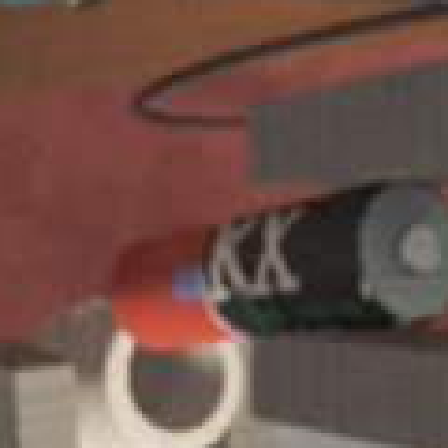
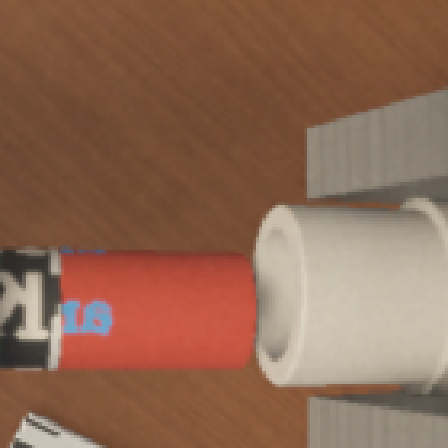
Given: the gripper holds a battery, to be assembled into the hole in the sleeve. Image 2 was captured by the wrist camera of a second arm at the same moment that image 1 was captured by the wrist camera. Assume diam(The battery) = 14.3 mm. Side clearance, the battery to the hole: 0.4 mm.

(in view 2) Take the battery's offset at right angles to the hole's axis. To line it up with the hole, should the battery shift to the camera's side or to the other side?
the camera's side
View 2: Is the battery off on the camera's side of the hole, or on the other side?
the other side
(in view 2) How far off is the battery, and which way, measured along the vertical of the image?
1.9 mm toward the bottom
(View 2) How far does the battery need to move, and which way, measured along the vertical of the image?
1.9 mm toward the top
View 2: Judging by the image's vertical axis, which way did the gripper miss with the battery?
Down
